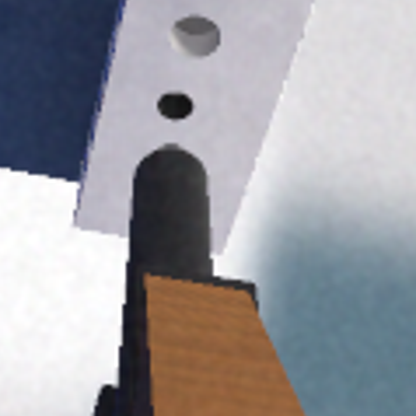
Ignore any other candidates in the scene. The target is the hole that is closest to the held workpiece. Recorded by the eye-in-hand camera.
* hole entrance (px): (175, 106)
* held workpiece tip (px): (171, 157)
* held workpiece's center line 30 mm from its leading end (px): (169, 247)
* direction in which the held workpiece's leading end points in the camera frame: [-0.01, -0.40, 0.92]
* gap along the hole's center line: 16 mm
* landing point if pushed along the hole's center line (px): (174, 99)
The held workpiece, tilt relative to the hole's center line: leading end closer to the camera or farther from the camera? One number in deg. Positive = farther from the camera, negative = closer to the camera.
15
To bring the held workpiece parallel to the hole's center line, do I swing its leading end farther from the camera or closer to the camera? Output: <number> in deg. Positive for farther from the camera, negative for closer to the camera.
-15
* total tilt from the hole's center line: 15°
